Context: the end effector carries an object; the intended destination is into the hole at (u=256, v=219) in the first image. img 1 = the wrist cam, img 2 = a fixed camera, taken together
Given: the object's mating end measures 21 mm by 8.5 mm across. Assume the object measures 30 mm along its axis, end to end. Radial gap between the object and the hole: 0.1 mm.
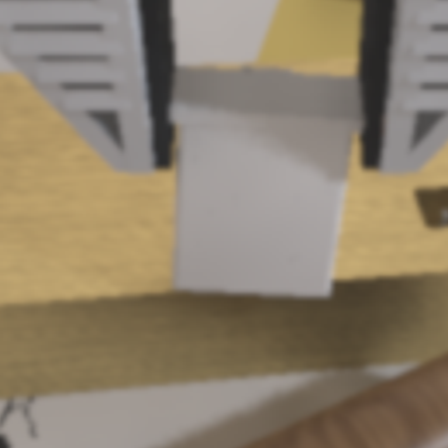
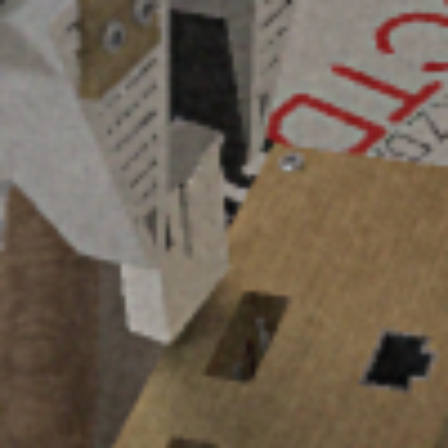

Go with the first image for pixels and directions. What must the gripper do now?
Tilt the object's back end 3 deg toward the viewer, pivoting on its leading end. Twist it 9 deg anticlockwise, as seen from its back end. Move the object 13.5 mm away from the viewer. Then slide it straight in.
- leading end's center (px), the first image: (251, 272)
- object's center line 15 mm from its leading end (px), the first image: (258, 187)
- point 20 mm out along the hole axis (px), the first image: (266, 113)
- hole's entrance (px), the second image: (247, 335)
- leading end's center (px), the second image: (180, 298)
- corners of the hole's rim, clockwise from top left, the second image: (244, 290), (292, 297), (251, 383), (201, 375)
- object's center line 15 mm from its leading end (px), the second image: (172, 232)
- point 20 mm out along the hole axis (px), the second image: (233, 245)
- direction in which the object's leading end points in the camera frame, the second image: [0.08, 0.82, 0.56]
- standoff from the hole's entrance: 3.1 mm
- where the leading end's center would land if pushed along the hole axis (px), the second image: (182, 311)
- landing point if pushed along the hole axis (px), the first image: (249, 287)
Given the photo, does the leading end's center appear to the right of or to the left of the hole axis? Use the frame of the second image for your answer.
left
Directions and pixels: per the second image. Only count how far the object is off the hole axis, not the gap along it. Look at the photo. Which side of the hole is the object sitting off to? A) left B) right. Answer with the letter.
A
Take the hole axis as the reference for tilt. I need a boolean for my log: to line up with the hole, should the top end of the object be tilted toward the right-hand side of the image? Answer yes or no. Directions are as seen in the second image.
no
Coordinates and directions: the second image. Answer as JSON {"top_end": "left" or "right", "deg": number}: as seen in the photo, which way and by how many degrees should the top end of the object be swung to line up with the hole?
{"top_end": "left", "deg": 3}
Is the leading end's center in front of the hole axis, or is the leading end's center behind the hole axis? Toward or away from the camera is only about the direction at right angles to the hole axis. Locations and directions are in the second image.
behind
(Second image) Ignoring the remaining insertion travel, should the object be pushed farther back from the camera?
No.
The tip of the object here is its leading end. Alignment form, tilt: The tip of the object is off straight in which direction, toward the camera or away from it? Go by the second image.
The tip is off straight by 2° away from the camera.
